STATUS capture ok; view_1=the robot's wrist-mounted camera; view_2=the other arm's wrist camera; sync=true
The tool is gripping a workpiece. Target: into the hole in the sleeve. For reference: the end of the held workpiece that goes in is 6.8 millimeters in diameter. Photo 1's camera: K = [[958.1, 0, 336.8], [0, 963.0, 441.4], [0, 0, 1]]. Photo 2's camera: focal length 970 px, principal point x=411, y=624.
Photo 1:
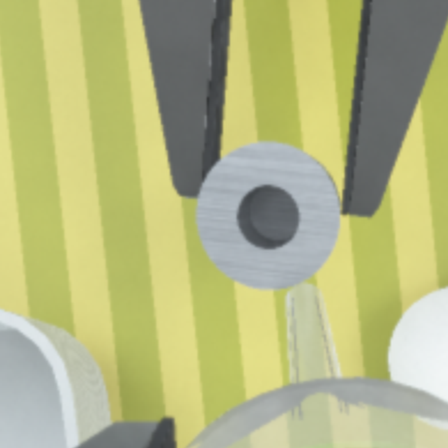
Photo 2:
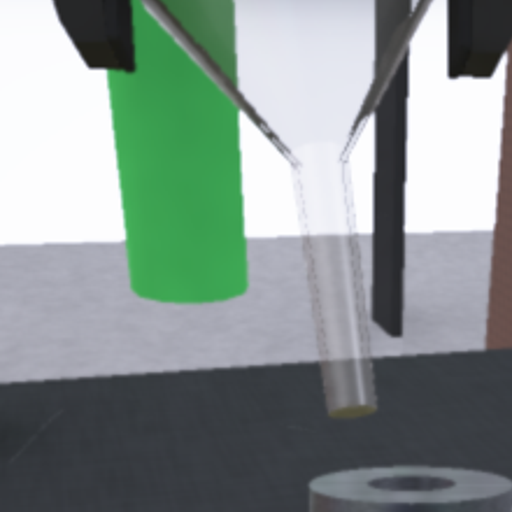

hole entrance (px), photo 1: x=268, y=217
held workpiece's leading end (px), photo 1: x=304, y=300
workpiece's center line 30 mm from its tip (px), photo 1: x=321, y=416
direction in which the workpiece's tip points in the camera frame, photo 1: [-0.09, -0.58, 0.81]
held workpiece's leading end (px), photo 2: x=352, y=411
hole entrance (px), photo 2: x=411, y=483
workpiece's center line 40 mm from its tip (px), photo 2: x=306, y=60
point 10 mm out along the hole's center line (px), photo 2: x=411, y=383
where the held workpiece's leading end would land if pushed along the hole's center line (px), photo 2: x=353, y=466
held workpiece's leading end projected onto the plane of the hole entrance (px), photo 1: x=306, y=294

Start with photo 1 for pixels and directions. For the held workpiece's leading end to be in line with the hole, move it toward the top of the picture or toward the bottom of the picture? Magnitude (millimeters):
up, 11.3 mm

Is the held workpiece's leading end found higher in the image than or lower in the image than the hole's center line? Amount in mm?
lower, 11.3 mm

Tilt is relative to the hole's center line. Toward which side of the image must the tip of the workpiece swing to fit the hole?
Right

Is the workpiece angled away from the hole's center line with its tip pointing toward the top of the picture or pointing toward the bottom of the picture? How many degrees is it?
up, 20°

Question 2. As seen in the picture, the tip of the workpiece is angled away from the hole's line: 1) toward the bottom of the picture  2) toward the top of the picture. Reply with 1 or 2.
2
